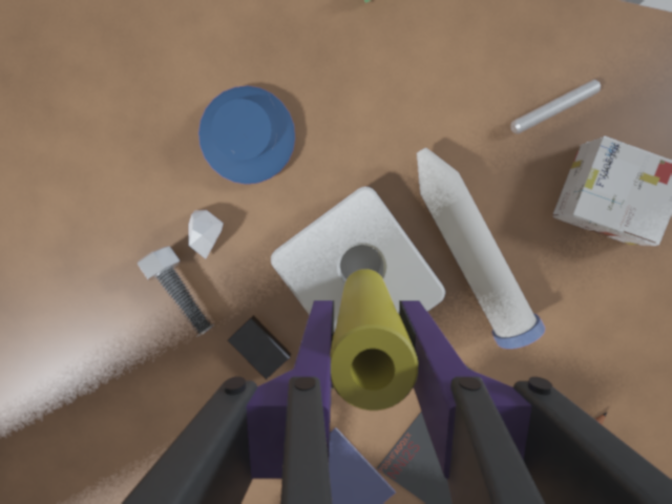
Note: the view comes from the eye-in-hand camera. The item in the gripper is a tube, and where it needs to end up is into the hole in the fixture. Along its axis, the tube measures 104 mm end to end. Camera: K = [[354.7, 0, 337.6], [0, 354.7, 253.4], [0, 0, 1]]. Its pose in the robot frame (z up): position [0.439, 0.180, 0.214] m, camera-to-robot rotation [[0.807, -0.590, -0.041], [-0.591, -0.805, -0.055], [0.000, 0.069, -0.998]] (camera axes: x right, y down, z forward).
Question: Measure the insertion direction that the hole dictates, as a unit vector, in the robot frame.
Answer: [0.00, 0.00, -1.00]
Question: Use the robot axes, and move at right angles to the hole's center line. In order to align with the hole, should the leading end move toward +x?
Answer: Yes
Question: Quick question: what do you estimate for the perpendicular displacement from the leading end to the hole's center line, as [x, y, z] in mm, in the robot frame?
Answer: [6.1, 11.0, 0.0]
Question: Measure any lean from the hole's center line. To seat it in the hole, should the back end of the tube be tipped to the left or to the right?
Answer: right
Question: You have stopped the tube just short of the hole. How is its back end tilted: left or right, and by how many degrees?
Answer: Left, 3°
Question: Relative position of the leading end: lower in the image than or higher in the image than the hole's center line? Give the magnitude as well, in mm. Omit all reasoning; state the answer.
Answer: 12.5 mm lower
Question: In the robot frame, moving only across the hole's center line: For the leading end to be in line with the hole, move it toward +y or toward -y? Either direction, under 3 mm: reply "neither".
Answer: +y
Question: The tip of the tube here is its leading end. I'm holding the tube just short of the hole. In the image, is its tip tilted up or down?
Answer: Up
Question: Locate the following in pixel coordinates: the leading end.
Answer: (364, 290)
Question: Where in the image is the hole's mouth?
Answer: (361, 267)
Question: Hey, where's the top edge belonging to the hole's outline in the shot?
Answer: (362, 244)
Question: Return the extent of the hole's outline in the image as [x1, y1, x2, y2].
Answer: [339, 244, 384, 289]
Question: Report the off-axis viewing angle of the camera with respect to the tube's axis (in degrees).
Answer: 11
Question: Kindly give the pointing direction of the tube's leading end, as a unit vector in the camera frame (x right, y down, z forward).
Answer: [0.06, -0.10, 0.99]
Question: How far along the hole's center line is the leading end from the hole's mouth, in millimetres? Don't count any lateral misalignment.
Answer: Can't tell exactly when looking along the axis: about 0 to 5 mm. A look from the side would settle it.
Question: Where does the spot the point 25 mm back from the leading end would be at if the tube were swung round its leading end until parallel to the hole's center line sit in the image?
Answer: (368, 299)
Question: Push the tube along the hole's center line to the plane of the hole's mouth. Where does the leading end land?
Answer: (364, 289)
